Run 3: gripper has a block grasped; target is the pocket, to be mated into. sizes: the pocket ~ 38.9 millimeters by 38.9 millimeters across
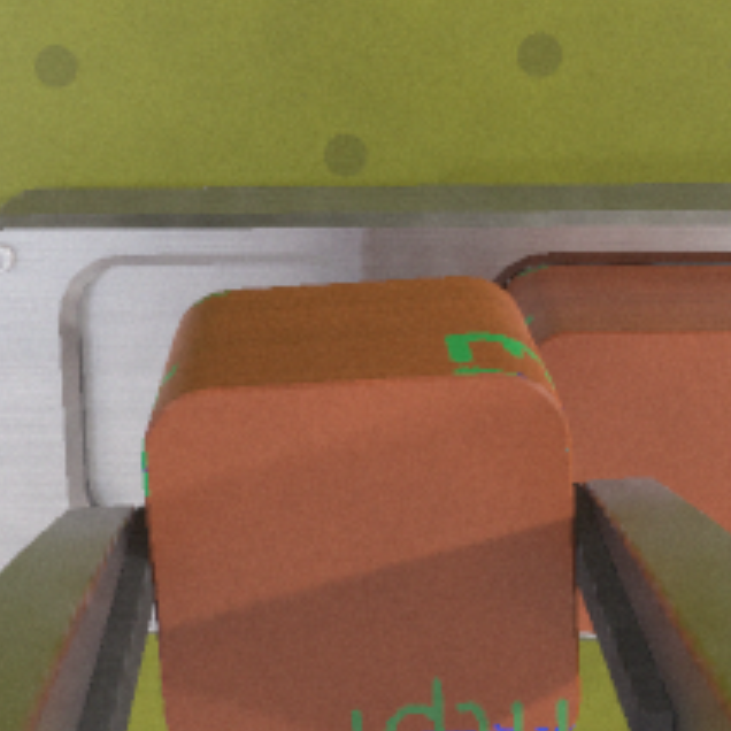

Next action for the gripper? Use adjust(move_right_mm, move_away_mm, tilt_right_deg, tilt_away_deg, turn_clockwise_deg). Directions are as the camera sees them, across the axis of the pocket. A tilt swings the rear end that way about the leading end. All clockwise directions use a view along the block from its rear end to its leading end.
adjust(-16.9, 13.5, -3, -1, 3)
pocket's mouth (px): [219, 408]
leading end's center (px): [355, 447]
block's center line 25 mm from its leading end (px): [362, 564]
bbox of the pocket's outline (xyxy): [70, 268, 365, 545]
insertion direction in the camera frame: [0.07, -0.15, 0.99]
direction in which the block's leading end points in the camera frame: [0.02, -0.17, 0.99]
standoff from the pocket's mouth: 36.2 mm
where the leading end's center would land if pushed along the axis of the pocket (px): [361, 339]
